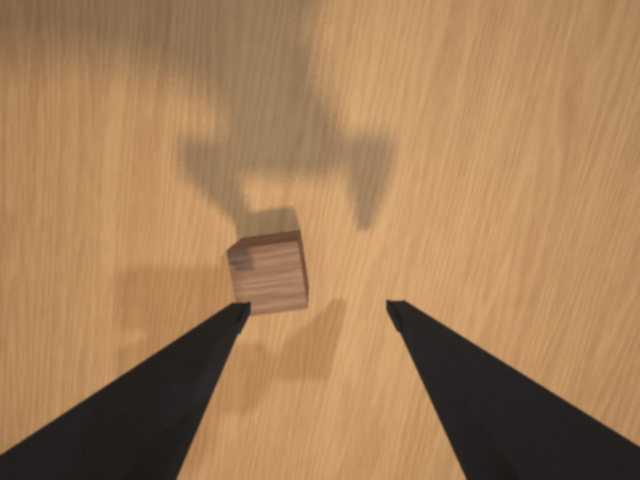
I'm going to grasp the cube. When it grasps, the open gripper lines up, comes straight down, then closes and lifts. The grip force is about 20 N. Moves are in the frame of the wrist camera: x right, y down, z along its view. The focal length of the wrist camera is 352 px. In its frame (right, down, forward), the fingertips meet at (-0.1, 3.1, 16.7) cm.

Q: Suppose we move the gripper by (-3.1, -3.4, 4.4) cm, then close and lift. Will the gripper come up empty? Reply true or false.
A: true
